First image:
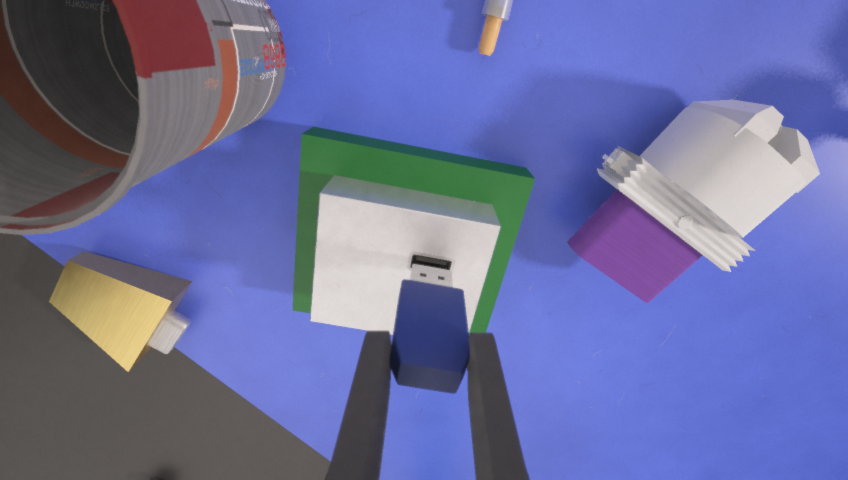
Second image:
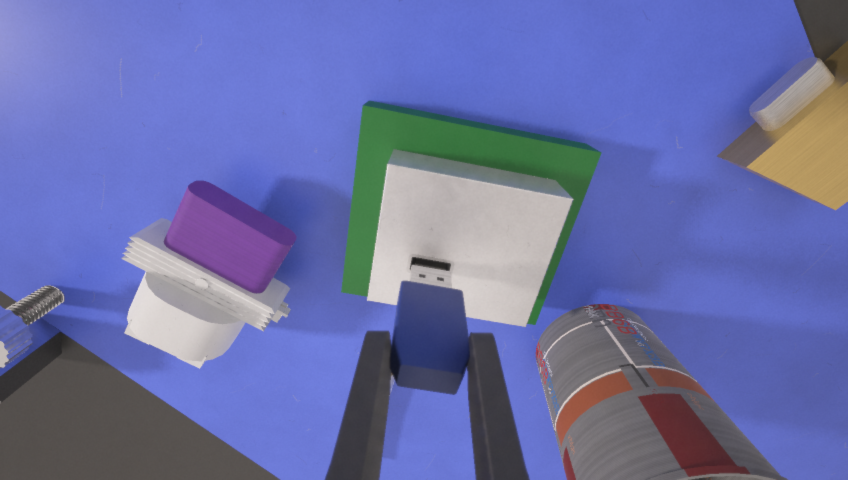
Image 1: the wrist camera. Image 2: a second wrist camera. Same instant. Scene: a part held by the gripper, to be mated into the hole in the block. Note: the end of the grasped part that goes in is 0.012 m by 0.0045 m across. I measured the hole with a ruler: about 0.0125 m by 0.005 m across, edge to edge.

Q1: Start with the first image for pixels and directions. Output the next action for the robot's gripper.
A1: It's lined up and straight, so push it straight in.
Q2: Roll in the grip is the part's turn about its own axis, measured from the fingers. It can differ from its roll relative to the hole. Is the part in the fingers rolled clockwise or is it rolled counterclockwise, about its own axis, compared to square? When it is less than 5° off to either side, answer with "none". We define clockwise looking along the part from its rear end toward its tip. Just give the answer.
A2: Clockwise
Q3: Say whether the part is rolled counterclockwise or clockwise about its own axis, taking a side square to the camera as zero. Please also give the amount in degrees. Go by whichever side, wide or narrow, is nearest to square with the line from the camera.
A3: Clockwise, 10°
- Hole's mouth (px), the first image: [430, 264]
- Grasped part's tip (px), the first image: [430, 273]
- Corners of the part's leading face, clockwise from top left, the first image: [412, 263], [452, 270], [448, 282], [410, 276]
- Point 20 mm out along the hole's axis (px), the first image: [430, 300]
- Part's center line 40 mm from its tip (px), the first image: [429, 369]
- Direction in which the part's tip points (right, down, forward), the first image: [0.02, -0.43, 0.90]
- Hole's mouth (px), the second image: [430, 266]
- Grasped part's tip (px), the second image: [430, 274]
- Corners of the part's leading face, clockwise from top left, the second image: [411, 264], [451, 271], [447, 283], [409, 277]
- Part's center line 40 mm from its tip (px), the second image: [429, 370]
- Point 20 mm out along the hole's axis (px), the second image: [429, 303]
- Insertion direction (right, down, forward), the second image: [0.02, -0.43, 0.90]
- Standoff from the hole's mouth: 5 mm
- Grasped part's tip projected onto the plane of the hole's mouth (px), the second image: [430, 266]
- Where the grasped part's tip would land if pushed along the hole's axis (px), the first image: [431, 265]
